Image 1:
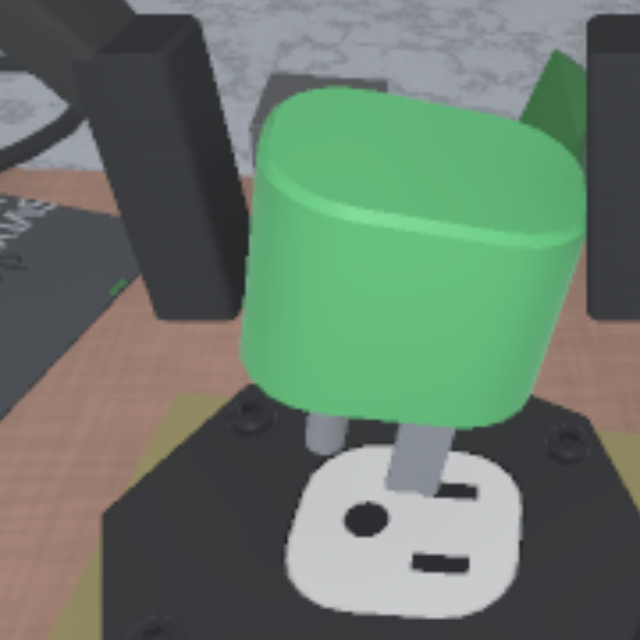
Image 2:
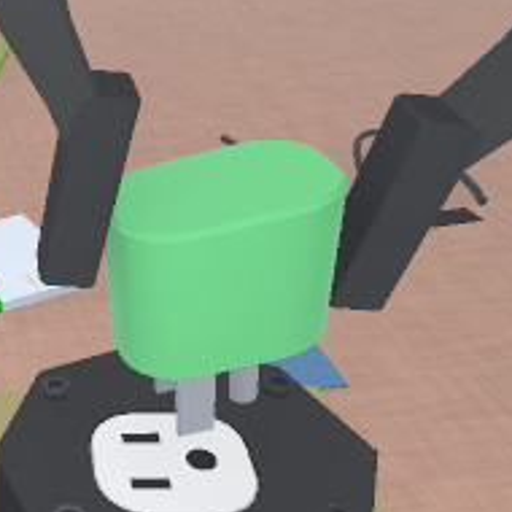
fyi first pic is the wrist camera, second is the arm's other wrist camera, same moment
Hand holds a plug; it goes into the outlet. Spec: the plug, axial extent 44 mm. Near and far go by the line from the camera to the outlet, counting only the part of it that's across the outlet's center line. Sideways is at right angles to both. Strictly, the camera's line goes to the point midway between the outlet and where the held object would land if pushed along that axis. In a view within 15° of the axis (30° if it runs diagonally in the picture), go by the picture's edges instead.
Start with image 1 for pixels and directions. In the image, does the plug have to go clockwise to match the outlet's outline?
Yes.

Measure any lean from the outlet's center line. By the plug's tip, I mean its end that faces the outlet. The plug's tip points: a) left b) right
a

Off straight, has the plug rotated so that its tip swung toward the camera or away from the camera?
Away from the camera

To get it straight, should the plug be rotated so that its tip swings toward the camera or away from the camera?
Toward the camera

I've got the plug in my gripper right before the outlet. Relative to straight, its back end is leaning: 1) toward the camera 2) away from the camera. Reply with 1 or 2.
1

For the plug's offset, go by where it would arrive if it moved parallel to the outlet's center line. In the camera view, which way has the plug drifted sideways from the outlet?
To the left

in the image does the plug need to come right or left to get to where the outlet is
right

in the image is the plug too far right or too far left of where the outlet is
too far left
